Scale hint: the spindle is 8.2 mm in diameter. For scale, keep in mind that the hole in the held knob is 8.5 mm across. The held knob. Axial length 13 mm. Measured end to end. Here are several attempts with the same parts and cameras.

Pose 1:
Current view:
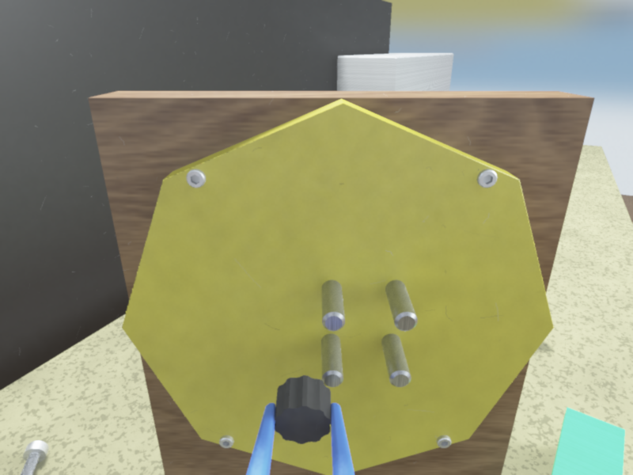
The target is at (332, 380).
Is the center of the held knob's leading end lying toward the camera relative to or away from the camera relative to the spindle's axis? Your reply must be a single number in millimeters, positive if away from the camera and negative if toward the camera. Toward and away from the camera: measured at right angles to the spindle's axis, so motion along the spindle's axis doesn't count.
3.1
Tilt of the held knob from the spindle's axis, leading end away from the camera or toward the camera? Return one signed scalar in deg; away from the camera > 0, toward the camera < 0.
-6
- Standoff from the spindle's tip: 3.8 mm

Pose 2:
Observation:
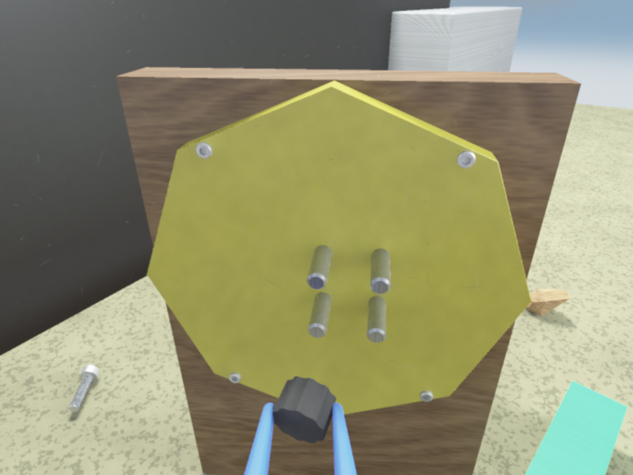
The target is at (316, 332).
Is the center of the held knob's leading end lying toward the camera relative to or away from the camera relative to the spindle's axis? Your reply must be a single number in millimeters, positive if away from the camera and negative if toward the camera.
1.2
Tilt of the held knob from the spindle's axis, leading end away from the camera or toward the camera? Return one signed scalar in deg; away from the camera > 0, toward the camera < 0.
-11
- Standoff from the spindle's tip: 32.1 mm

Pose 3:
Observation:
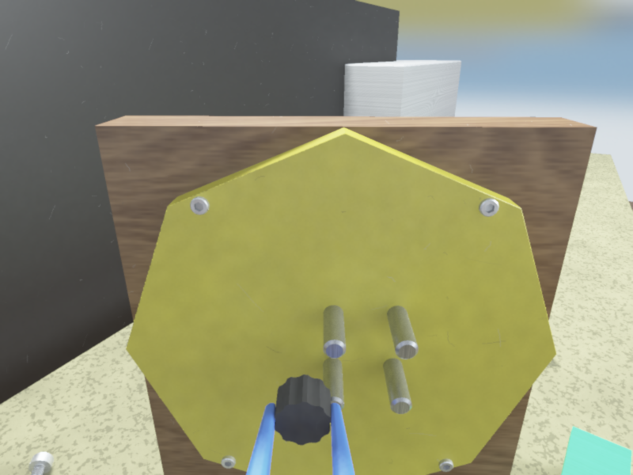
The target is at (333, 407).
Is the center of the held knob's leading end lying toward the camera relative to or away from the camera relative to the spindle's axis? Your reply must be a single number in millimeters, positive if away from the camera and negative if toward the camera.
-5.5
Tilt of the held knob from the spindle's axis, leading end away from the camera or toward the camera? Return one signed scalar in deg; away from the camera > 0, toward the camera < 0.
-1
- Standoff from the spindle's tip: 0.4 mm
